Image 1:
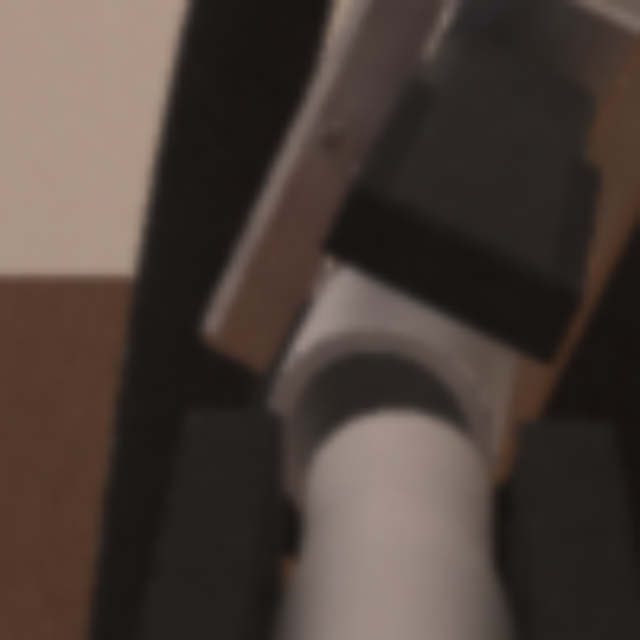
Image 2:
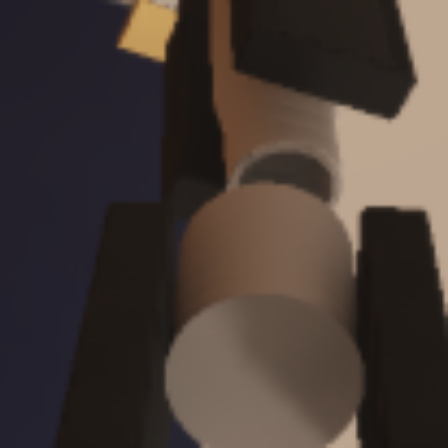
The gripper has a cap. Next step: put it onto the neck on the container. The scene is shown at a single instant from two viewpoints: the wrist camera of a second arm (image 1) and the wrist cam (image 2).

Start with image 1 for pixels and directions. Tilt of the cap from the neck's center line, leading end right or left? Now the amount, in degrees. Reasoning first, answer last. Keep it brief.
Leading end at (379, 438)
20 mm back along its center line: (410, 353)
If it were straight, that would be at (384, 329)
The difference has a component of 26.4 px right
At about 9.24 px/mm, that's 26.4 / 9.24 = 2.9 mm
Its rear end leans asin(2.9 / 20) = 8° that way, so its leading end points left
=> Left, 8°

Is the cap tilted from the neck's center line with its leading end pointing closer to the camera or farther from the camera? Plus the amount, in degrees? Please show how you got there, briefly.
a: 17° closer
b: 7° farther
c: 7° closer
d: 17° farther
Leading end at (379, 438)
20 mm back along its center line: (410, 353)
If it were straight, that would be at (384, 329)
The difference has a component of 21.1 px farther from the camera
At about 8.2 px/mm, that's 21.1 / 8.2 = 2.6 mm
Its rear end leans asin(2.6 / 20) = 7° that way, so its leading end points closer to the camera
=> c

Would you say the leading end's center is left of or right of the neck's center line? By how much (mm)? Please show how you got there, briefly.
Leading end at (379, 438), neck at (398, 489)
Gap along the axis ≈ 11.8 mm
Pushed straight on, it lands at (376, 514)
Its miss has a component of 21.1 px left
Scale that way ≈ 10.91 px/mm
Offset = 21.1 / 10.91 = 1.9 mm
=> Left, 1.9 mm

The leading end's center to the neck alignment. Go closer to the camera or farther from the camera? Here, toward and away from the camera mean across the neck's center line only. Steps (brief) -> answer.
Image 1: leading end at (379, 438), neck at (398, 489)
Image 2: leading end at (266, 259), neck at (285, 189)
Let g be the gap along the axis, d the offset away from image 1's camera, and s the offset to the right in image 1
s ≈ -1.9 mm
In image 1 it looks 4.6 mm out along the axis: 0.58 g - 0.81 d - 0.01 s = 4.6
In image 2 it looks -3.3 mm across the axis (right is positive): -0.89 d + 0.46 s = -3.3
Solving: g = 11.7 mm, d = 2.7 mm
=> Closer
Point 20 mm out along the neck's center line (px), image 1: (401, 368)
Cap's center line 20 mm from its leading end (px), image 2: (264, 367)
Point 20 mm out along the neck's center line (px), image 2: (295, 305)
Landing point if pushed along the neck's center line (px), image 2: (262, 194)
